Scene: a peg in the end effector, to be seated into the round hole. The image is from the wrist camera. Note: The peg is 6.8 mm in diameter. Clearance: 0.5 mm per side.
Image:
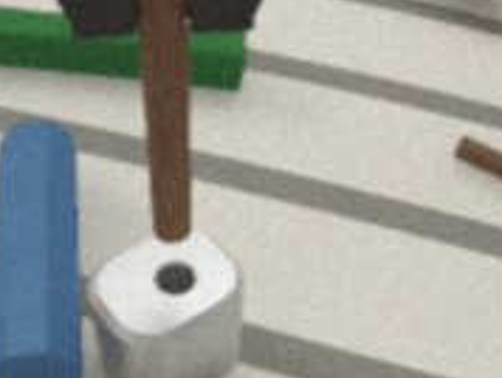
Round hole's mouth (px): (175, 277)
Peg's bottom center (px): (172, 230)
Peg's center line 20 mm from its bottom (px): (168, 149)
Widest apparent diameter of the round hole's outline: 40 px
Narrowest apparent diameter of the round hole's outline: 32 px
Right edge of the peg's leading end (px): (191, 229)
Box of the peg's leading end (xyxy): [152, 215, 191, 245]
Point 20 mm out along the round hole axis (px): (172, 207)
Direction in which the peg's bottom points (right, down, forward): [0.05, 0.61, 0.79]
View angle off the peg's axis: 39°
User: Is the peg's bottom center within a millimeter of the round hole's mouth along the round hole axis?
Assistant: No
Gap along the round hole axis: 0.017 m
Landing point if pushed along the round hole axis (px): (175, 290)
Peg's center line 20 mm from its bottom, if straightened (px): (168, 145)
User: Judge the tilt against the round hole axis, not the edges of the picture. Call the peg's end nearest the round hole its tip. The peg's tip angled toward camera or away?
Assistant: away
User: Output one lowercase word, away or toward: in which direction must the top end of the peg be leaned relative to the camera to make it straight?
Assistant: away
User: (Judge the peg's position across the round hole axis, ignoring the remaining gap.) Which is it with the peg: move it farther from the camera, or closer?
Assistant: Move it farther from the camera, 3 mm.
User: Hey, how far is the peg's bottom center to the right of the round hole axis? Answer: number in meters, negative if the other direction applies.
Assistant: 0.000
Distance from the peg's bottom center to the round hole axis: 0.003 m
